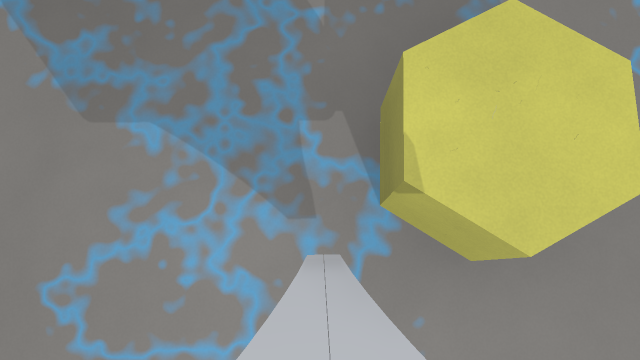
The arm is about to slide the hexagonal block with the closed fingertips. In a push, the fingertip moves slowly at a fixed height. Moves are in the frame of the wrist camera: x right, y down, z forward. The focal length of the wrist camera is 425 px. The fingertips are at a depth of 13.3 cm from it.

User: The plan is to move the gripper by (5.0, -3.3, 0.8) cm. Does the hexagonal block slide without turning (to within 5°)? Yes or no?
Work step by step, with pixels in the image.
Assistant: The push goes from (323, 261) to (473, 156).
In the image, it goes mostly right.
The center of mass is at (490, 141). Projected to the push's height, it's at (482, 147).
The push's line passes through the center of mass.
Pushing right, through the center of mass, slides it with almost no turn.
Answer: Yes

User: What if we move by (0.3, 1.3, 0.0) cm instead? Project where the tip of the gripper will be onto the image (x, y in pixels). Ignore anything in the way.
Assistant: (332, 304)
